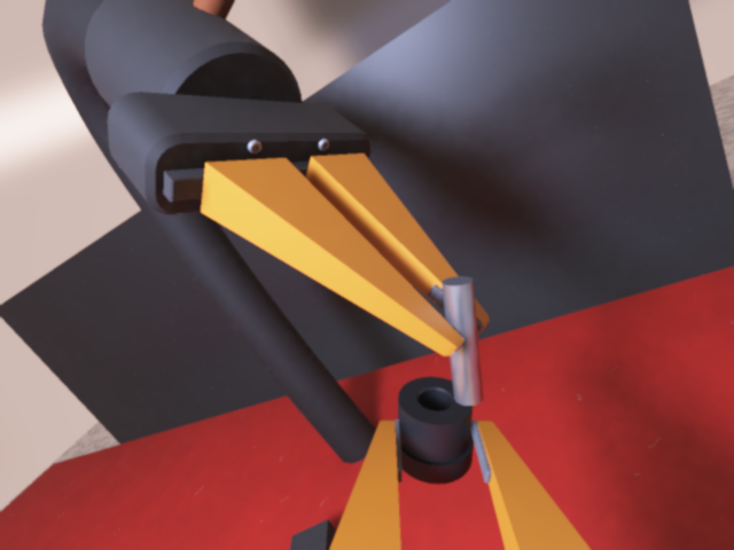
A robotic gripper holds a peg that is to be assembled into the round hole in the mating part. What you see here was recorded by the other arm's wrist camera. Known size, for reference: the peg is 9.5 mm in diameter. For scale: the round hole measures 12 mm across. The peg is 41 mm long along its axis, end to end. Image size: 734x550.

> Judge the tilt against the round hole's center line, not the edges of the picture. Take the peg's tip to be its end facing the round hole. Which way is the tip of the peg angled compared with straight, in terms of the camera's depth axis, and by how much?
Toward the camera, 3°

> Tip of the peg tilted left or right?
Right

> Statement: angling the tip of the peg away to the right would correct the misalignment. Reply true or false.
false

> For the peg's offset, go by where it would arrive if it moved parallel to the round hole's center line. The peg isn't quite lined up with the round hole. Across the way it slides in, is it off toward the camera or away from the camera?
toward

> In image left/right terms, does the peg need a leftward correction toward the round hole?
Yes

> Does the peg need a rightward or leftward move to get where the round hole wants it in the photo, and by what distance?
Leftward, 11 mm

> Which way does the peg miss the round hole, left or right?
right
